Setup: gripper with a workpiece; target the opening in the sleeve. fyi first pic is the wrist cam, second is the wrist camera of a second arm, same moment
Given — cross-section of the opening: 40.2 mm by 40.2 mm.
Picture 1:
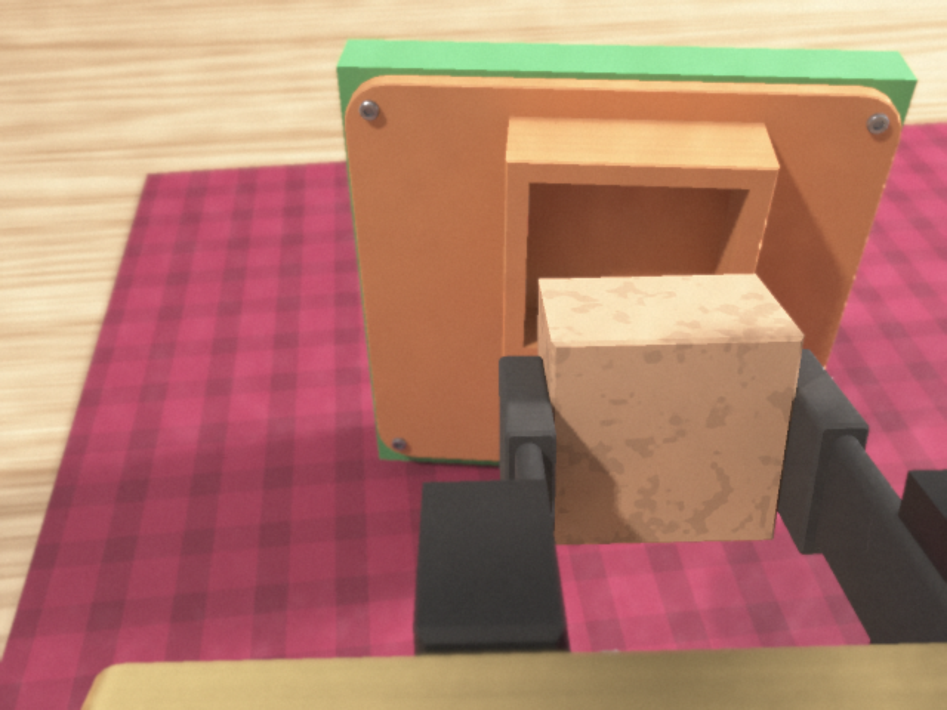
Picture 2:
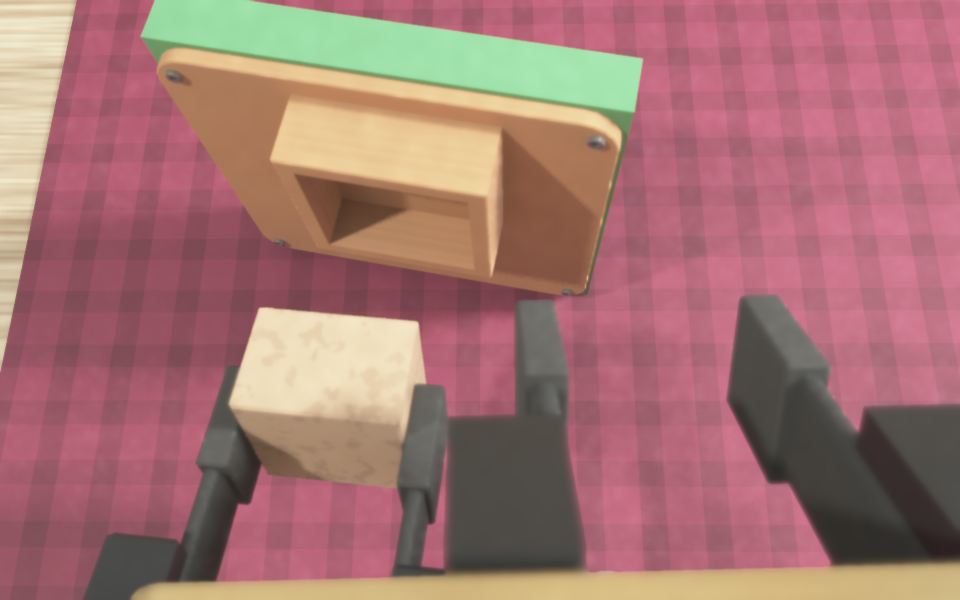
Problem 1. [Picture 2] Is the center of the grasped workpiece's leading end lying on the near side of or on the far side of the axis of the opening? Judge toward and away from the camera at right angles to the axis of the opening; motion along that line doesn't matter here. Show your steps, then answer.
Picture 2: leading end at (349, 354), opening at (391, 225)
Picture 1: leading end at (639, 371), opening at (627, 274)
Let g be the gap along the axis, d the offset away from picture 2's camera, and s the offset to the right in picture 2
s ≈ -1.9 mm
In picture 2 it looks 30.5 mm out along the axis: 0.92 g + 0.38 d = 30.5
In picture 1 it looks 16.0 mm out along the axis: 0.59 g + 0.74 d + 0.32 s = 16.0
Solving: g = 35.6 mm, d = -5.9 mm
Final answer: Near side

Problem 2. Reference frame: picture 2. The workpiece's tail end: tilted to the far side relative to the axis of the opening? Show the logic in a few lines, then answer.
If it were straight, the workpiece would be seen about 77° from end-on
It's seen about 61° from end-on
Its tail end leans 77 - 61 = 16° to the near side, so its leading end points to the far side
Final answer: No
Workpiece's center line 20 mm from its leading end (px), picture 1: (664, 434)
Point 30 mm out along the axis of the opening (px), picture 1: (636, 376)
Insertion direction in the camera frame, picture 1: [0.07, -0.66, 0.75]
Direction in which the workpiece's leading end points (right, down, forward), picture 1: [-0.01, -0.44, 0.90]
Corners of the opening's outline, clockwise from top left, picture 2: (293, 173), (467, 202), (474, 269), (329, 244)
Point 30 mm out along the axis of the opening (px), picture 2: (362, 340)
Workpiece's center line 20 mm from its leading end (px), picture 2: (331, 435)
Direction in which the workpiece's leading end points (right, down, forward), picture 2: [0.11, -0.82, 0.56]
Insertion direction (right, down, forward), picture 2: [0.20, -0.93, 0.33]
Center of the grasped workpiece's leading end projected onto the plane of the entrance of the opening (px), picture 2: (386, 214)
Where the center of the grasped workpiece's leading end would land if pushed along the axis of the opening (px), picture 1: (628, 248)
